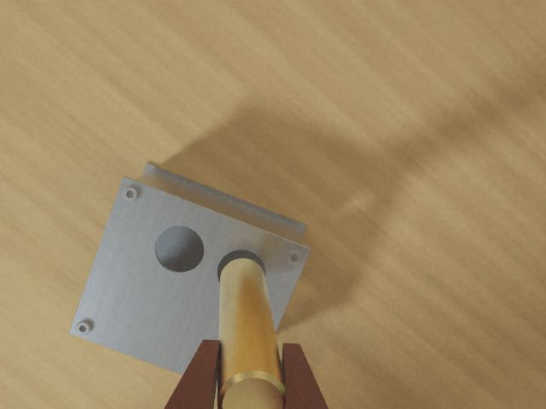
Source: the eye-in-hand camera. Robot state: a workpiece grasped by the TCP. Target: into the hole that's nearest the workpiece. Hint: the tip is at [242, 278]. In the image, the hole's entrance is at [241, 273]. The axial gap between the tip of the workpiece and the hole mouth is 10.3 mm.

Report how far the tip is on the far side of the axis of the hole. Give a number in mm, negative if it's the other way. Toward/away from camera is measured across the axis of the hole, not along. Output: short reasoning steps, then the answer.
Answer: Tip at [242, 278], hole at [241, 273]
Gap along the axis ≈ 10.3 mm
Pushed straight in, it lands at [244, 270]
Its miss has a component of 3.8 px towards the camera
Scale that way ≈ 2.34 px/mm
Offset = 3.8 / 2.34 = 1.6 mm
So: -1.6
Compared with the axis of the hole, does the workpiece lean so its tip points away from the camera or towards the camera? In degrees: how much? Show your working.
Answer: If it were straight, the workpiece would be seen about 19° from end-on
It's seen about 21° from end-on
Its tail end leans 21 - 19 = 2° away from the camera, so its tip points towards the camera
So: towards, 2°
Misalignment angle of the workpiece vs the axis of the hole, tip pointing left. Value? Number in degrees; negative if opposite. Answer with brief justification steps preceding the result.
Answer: Tip at [242, 278]
50 mm back along its center line: [247, 338]
If it were straight, that would be at [232, 332]
The difference has a component of 16.2 px right
At about 3.31 px/mm, that's 16.2 / 3.31 = 4.9 mm
Its tail end leans asin(4.9 / 50) = 6° that way, so its tip points left
So: +6
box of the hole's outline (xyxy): [217, 249, 265, 296]
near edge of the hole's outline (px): [246, 250]
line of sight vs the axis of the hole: 19°
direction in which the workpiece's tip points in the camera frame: [-0.08, -0.24, 0.97]
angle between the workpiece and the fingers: 7°
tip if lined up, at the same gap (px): [239, 281]
